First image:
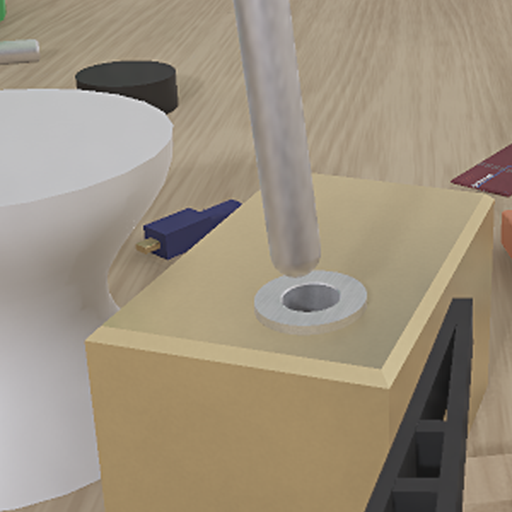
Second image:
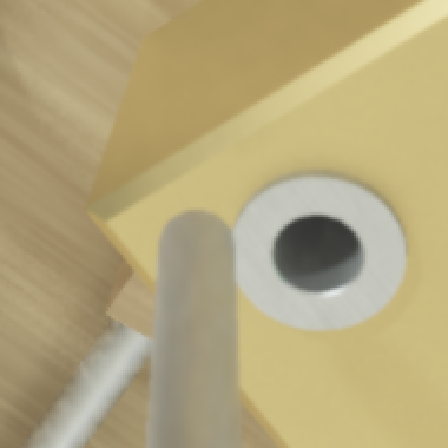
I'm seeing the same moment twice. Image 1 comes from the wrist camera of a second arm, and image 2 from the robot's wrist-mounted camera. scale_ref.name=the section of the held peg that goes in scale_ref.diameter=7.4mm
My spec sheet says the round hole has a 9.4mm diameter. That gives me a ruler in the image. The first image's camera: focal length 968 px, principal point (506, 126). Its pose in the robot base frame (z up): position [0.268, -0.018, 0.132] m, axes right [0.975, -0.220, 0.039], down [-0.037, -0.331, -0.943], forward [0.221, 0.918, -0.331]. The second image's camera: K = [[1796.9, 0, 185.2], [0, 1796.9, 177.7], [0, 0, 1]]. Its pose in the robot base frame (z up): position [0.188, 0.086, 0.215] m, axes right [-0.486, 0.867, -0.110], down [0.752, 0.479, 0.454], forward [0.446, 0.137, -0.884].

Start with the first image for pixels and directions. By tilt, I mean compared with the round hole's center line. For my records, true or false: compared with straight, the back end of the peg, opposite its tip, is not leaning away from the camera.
False
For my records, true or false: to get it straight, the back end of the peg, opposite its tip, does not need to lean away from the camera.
True
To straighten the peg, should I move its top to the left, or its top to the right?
Top to the right
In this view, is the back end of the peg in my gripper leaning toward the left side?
Yes
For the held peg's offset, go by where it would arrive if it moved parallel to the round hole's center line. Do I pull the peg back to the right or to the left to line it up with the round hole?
right
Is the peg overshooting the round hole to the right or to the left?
left
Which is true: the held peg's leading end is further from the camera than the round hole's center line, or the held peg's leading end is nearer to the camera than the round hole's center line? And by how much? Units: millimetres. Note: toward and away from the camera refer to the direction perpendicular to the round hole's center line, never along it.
Nearer, 14.2 mm
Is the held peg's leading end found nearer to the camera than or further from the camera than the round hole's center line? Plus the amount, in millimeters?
Nearer, 14.2 mm
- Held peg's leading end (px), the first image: (298, 274)
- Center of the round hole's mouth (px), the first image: (311, 296)
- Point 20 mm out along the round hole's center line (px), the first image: (307, 185)
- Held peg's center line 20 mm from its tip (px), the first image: (281, 146)
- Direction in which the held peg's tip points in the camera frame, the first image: [0.06, 0.95, 0.29]
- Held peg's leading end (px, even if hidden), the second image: (196, 231)
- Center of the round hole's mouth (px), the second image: (317, 255)
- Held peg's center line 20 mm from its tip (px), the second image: (195, 332)
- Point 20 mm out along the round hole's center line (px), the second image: (308, 359)
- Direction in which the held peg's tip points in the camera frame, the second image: [0.01, -0.41, 0.91]
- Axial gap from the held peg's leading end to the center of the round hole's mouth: 11.7 mm
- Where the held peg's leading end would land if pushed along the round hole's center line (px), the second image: (208, 176)
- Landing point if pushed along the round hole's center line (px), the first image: (301, 343)
